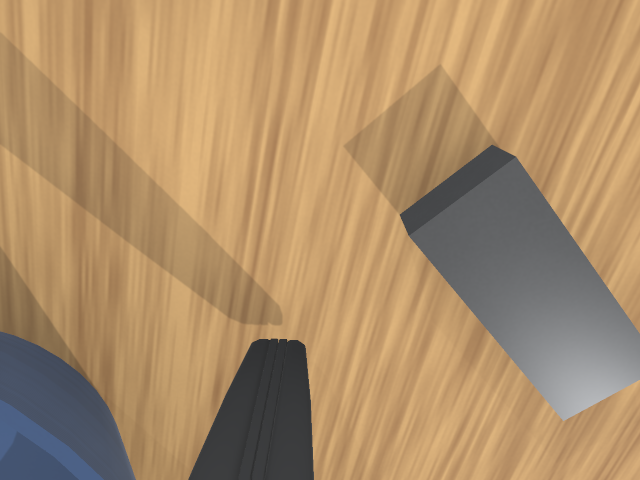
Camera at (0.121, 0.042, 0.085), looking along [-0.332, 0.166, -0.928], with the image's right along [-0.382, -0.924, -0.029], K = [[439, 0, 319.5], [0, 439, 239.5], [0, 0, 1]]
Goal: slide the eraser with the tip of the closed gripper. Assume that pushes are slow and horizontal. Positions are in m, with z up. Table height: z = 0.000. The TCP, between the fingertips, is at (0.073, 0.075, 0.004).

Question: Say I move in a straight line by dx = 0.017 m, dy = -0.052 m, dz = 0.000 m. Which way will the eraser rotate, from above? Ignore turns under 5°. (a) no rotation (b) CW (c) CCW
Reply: b

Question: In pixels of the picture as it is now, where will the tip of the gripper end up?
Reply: (491, 192)

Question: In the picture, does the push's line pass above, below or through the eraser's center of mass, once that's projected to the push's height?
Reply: Above it
